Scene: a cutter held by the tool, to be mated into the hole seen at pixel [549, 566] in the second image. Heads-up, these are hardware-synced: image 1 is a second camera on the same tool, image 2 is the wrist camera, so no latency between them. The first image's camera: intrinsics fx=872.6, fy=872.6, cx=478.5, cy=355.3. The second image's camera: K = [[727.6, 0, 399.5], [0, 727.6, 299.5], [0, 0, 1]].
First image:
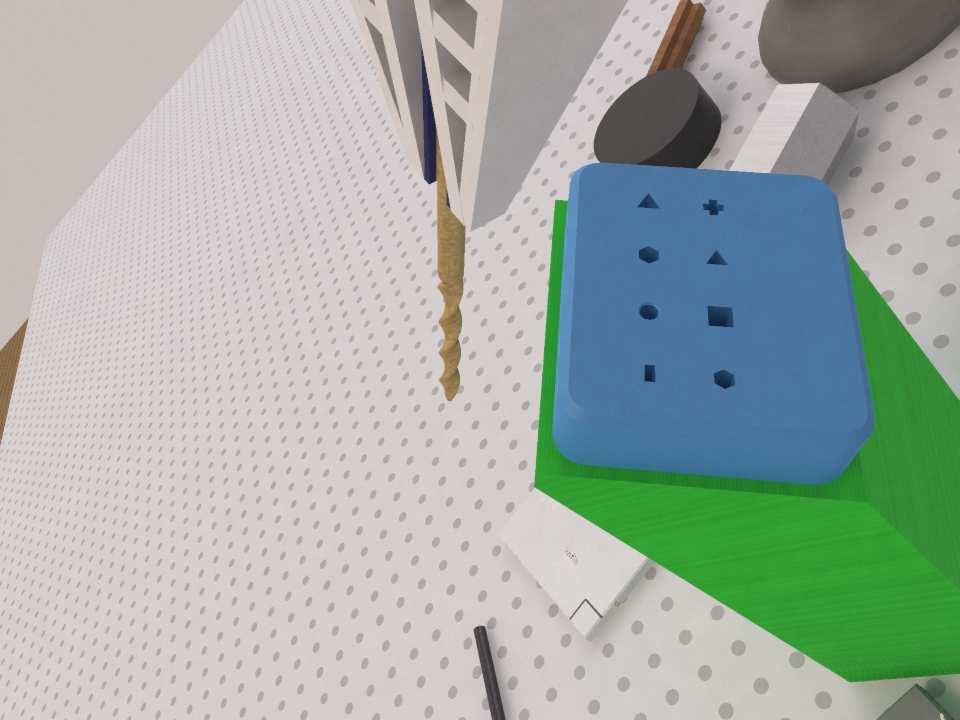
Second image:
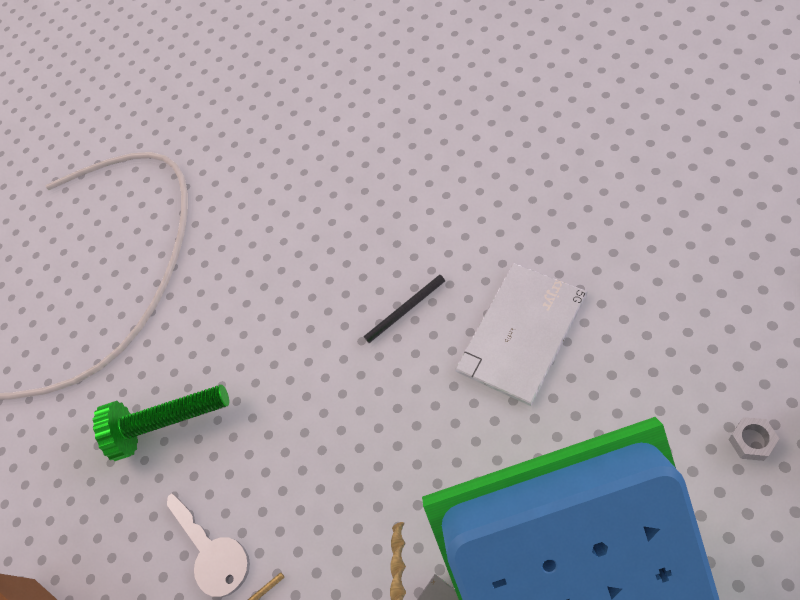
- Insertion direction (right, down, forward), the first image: [0.01, 0.55, 0.83]
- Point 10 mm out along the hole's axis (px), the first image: [658, 274]
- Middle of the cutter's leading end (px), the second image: [398, 525]
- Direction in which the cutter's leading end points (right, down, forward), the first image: [-0.04, 0.50, 0.86]
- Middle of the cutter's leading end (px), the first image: [449, 391]

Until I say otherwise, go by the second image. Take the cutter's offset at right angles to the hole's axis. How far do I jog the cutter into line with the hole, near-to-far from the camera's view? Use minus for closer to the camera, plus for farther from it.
+28.4 mm
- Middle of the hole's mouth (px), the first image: [649, 311]
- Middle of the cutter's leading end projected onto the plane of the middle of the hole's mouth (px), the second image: [396, 493]
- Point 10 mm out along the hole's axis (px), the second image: [559, 591]
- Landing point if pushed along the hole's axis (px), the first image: [452, 440]

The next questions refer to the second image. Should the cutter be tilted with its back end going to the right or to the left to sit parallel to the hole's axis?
Right

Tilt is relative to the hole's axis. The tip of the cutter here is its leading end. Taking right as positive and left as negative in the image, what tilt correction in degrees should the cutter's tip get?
-3°

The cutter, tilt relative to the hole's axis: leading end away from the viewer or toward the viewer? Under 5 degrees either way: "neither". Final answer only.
neither
